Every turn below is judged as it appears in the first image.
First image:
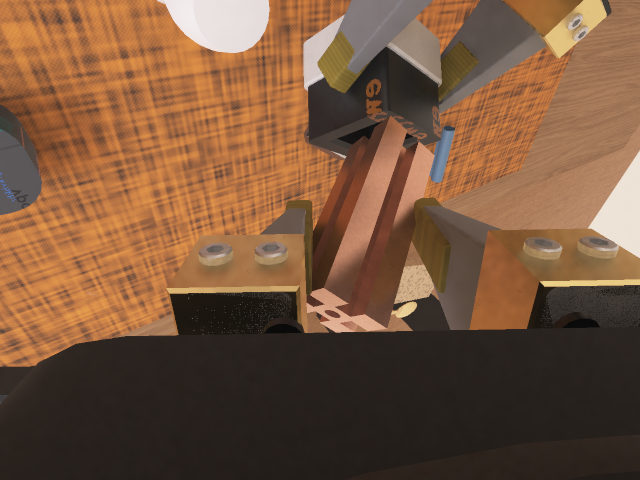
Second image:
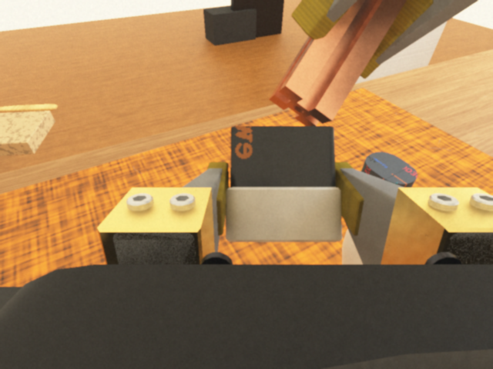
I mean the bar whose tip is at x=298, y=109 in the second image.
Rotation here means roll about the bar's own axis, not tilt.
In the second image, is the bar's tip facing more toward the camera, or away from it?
Toward

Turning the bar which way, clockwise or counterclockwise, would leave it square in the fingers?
Counterclockwise
